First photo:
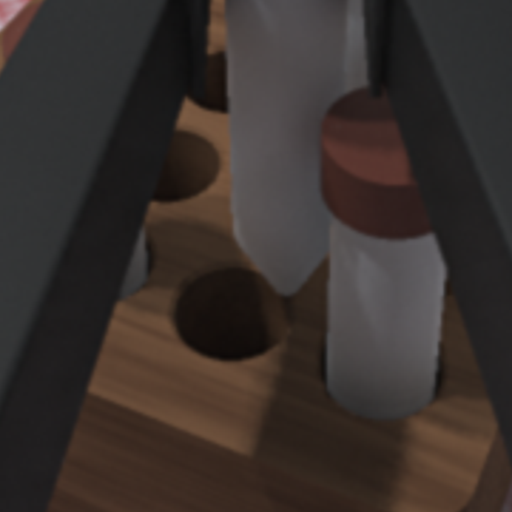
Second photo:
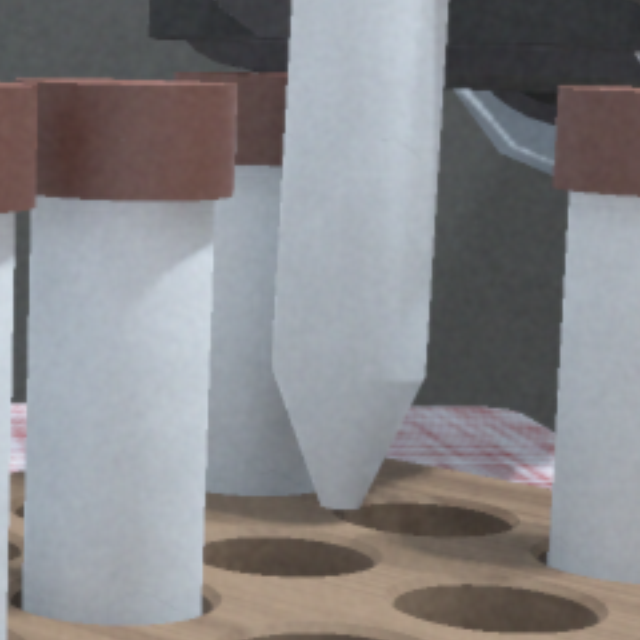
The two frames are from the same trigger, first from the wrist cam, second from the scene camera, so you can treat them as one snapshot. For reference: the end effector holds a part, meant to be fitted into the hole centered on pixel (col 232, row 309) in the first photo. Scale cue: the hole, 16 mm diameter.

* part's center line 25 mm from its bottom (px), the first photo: (286, 160)
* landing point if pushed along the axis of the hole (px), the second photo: (339, 514)
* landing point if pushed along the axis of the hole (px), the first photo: (286, 288)
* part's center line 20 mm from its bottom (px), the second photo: (352, 292)
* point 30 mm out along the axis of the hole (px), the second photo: (440, 194)
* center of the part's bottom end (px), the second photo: (339, 506)
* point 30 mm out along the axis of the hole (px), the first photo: (227, 145)
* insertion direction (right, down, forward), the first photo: [0.00, 0.84, 0.55]
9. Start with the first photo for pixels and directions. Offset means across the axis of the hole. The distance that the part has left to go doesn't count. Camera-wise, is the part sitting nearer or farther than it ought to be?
farther
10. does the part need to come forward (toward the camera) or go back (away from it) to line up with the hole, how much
forward, 3.4 mm
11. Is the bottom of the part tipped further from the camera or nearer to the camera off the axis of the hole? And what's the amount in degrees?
4 degrees further
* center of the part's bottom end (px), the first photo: (286, 284)
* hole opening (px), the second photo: (424, 514)
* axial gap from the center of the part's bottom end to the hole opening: 0.0008 m
